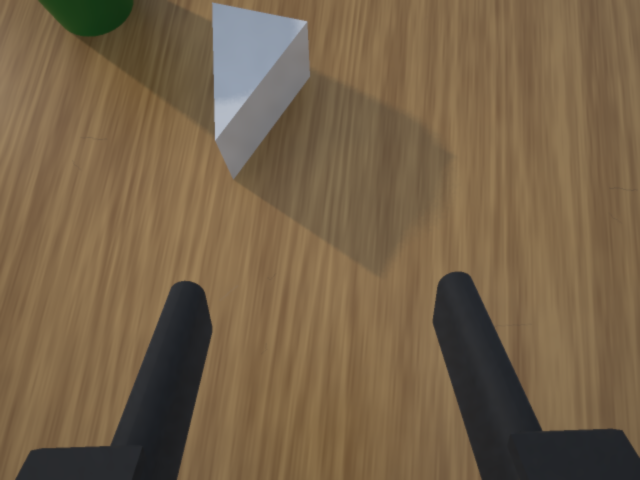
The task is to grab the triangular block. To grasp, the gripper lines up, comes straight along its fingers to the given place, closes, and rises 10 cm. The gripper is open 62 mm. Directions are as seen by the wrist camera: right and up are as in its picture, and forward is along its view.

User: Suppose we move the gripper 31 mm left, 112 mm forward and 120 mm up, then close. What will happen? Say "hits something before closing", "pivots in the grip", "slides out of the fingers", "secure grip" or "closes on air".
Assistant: secure grip
